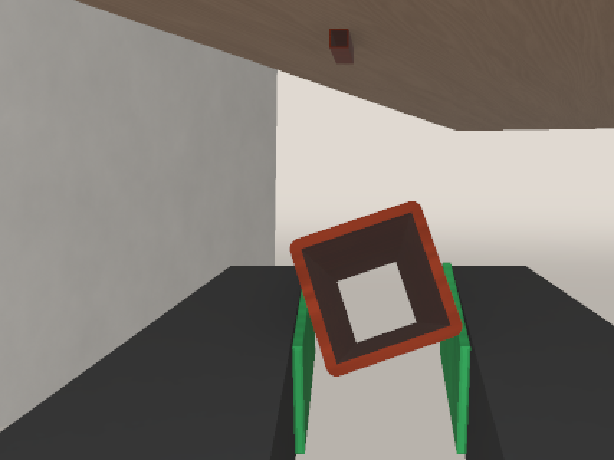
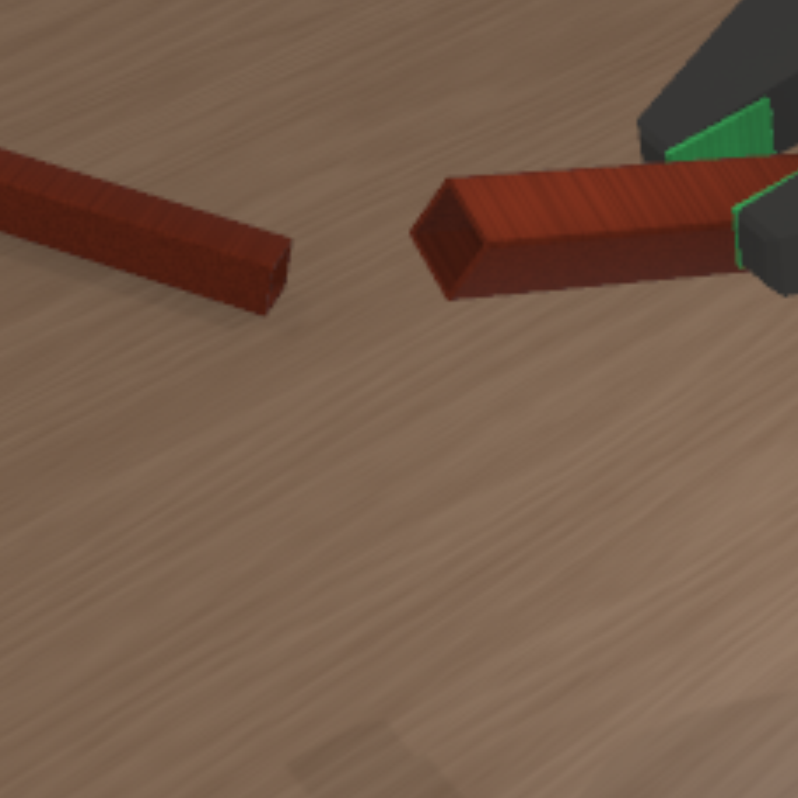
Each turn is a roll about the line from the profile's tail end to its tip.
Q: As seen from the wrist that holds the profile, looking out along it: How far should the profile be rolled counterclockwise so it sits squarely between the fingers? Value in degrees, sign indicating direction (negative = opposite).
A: -18
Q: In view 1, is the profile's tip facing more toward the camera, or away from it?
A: Away
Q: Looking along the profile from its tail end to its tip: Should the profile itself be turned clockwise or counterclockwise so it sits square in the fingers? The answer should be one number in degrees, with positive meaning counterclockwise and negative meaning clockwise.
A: -18
